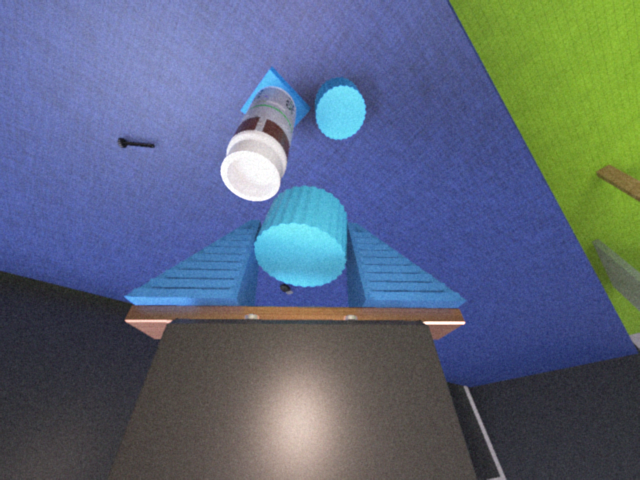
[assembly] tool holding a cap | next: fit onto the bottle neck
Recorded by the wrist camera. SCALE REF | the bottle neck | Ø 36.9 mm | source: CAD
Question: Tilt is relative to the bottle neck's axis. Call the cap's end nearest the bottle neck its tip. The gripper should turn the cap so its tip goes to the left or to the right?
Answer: So the tip goes to the left.
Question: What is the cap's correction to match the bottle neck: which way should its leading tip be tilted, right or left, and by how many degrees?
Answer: Left, 7 degrees
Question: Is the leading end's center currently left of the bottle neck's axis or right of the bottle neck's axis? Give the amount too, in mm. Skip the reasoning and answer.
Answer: Right, 37.2 mm
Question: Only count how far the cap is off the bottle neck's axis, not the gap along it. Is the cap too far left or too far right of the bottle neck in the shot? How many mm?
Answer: Right, 37.2 mm
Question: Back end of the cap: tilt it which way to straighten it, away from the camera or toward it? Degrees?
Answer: Away from the camera, 5°
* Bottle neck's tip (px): (250, 179)
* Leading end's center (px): (308, 219)
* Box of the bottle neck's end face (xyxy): [222, 153, 278, 200]
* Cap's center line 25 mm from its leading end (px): (300, 253)
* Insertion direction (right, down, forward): [0.02, -0.76, 0.65]
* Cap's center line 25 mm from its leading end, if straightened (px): (305, 257)
